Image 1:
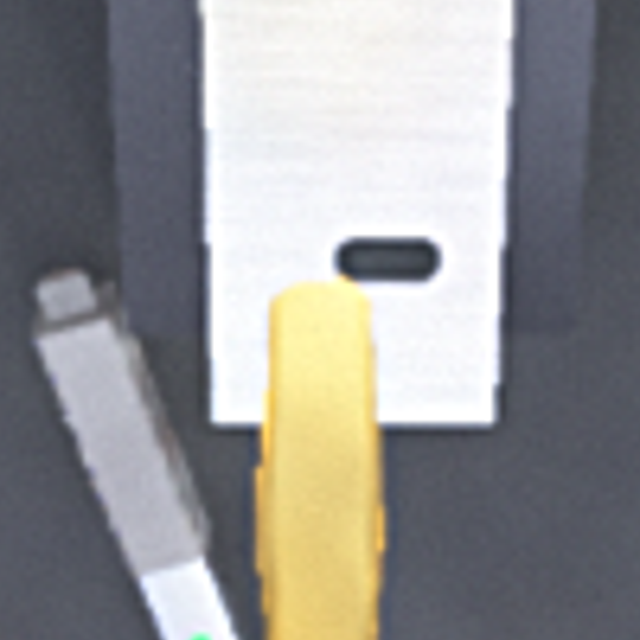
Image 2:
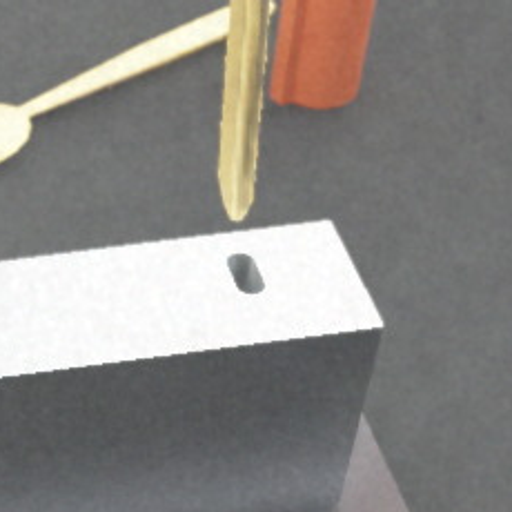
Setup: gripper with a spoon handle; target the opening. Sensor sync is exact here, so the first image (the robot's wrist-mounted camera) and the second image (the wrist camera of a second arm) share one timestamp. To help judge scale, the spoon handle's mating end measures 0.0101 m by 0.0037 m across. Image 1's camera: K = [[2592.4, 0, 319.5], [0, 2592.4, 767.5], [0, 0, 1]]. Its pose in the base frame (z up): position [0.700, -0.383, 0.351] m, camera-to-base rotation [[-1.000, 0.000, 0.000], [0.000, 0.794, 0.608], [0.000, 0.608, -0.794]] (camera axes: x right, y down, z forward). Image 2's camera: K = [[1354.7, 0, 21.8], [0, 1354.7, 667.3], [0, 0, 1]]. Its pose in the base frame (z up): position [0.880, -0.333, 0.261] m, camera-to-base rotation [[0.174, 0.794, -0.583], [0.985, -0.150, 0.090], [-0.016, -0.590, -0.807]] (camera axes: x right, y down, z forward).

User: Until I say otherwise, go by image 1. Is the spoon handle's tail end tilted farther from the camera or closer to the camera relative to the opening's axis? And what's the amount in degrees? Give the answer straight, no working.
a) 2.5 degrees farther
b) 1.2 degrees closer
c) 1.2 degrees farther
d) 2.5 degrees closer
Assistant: d

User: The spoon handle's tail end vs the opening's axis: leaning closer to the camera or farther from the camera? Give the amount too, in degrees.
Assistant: closer, 2.5 degrees

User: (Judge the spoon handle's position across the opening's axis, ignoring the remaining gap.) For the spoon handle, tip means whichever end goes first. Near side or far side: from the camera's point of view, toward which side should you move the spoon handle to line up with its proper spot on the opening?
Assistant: Far side

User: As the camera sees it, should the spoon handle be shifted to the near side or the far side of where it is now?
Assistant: the far side

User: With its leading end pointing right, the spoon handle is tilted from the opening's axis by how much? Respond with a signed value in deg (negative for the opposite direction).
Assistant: 0.0

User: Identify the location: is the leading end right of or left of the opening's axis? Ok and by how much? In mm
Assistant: left, 6.6 mm
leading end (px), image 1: [321, 290]
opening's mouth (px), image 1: [387, 260]
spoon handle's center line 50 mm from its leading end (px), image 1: [320, 555]
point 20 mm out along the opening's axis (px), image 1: [391, 354]
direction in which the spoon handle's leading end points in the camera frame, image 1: [0.00, -0.57, 0.82]
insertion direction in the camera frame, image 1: [0.00, -0.61, 0.79]
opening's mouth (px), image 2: [245, 273]
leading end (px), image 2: [233, 209]
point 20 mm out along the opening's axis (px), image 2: [259, 173]
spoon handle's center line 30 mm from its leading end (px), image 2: [247, 31]
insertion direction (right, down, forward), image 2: [0.02, 0.59, 0.81]
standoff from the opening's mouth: 18.6 mm
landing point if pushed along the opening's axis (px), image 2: [221, 302]
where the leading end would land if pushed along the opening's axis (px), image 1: [320, 205]

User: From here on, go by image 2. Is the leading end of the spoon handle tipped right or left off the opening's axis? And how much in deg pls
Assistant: right, 2.3 degrees

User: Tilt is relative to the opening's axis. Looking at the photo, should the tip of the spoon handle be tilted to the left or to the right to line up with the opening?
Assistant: To the left.
